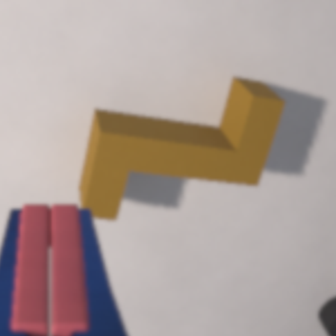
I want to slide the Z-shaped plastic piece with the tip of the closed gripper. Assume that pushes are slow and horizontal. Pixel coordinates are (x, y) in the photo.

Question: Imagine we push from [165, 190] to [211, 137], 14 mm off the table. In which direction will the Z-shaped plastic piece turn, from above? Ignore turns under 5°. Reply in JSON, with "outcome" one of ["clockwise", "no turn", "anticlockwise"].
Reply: {"outcome": "anticlockwise"}
